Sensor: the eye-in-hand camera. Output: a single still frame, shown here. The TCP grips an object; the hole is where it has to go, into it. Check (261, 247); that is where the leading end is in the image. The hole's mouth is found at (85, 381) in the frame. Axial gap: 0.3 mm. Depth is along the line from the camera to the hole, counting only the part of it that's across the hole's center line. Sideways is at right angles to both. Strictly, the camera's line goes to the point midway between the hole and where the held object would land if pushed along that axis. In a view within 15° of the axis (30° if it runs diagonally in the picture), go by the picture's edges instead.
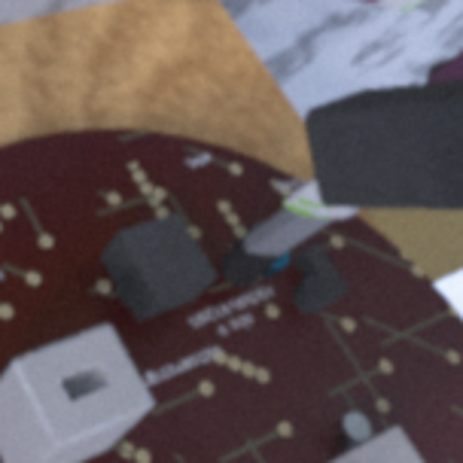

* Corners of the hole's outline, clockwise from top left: (60, 379), (99, 363), (110, 383), (71, 400)
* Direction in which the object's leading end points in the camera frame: [-0.29, 0.40, 0.87]
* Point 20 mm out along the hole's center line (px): (179, 274)
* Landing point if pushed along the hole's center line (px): (260, 248)
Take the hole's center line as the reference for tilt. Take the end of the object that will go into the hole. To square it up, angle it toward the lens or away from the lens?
Toward the lens
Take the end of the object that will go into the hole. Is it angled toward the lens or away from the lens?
Away from the lens
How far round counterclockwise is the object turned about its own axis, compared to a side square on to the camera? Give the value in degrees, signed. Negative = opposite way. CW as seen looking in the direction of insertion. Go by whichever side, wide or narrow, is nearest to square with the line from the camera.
-34
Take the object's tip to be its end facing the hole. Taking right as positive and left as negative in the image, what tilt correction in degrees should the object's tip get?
6°
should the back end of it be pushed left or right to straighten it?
left
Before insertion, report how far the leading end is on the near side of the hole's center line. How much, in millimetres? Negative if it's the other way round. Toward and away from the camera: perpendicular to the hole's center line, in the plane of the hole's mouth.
-25.2
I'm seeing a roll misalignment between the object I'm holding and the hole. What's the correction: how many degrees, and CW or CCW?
23° CCW
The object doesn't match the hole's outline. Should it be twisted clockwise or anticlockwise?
anticlockwise
